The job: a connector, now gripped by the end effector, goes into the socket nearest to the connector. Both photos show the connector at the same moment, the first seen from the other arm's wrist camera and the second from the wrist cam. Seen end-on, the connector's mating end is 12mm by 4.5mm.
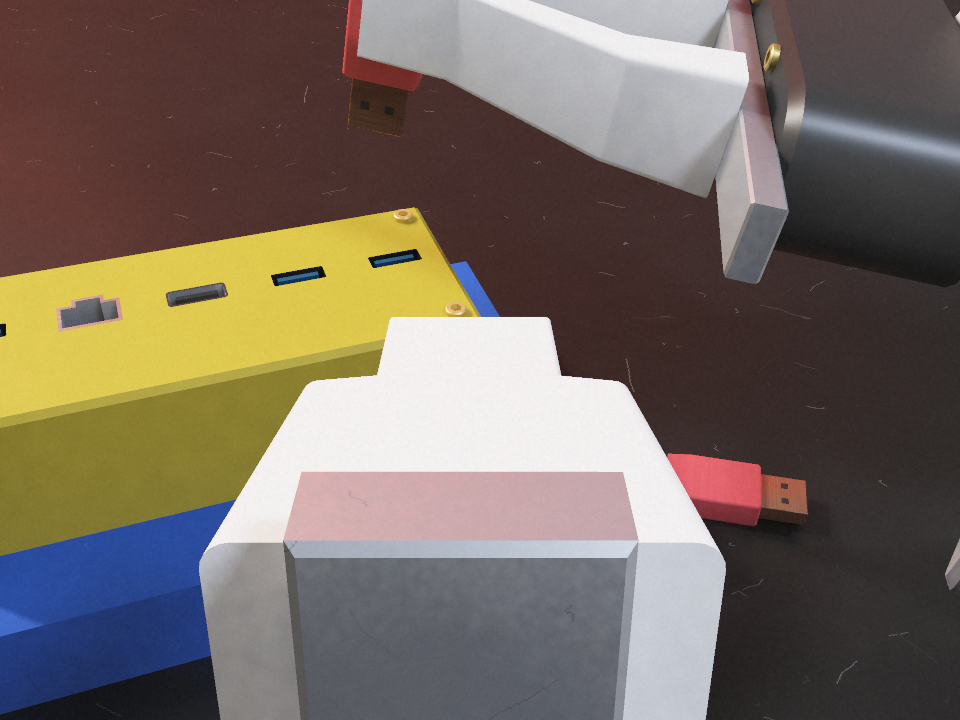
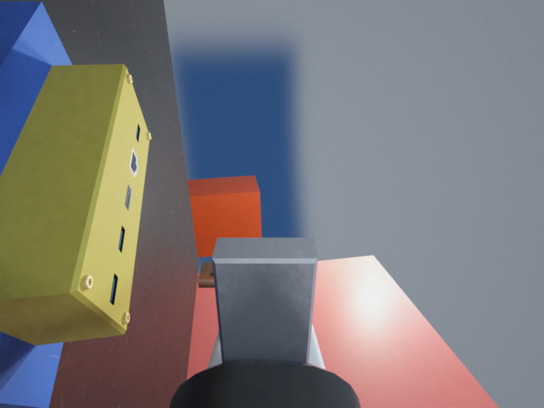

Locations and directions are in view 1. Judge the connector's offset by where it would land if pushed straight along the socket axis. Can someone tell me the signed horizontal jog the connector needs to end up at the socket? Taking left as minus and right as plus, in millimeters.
+3 mm
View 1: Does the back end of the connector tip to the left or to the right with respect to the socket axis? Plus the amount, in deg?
right, 8°
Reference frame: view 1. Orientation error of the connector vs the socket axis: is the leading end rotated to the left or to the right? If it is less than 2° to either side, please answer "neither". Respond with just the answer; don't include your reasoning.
left
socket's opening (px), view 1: (395, 258)
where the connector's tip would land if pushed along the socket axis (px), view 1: (381, 257)
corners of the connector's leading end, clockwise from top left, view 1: (351, 116), (405, 128), (401, 137), (347, 125)
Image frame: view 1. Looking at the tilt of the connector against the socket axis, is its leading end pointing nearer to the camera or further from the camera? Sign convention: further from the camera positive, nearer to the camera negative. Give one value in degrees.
+1
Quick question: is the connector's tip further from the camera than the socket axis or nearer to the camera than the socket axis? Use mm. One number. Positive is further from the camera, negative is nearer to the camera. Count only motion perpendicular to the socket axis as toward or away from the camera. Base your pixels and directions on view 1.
0
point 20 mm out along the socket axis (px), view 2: (164, 283)
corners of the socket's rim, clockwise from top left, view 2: (114, 272), (118, 277), (113, 305), (109, 302)
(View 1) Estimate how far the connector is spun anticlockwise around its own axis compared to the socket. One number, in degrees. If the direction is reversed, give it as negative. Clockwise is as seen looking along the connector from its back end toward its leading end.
-28
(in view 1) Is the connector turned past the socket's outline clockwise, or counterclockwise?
clockwise
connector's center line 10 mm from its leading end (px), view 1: (381, 85)
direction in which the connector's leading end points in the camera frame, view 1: [-0.17, 0.75, 0.64]
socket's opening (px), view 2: (114, 289)
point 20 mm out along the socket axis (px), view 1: (392, 185)
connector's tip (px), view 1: (376, 127)
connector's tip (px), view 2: (200, 274)
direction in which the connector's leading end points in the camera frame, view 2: [-1.00, 0.00, -0.01]
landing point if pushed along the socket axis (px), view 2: (116, 283)
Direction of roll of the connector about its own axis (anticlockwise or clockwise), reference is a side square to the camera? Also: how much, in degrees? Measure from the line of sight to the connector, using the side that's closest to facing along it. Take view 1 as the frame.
clockwise, 9°
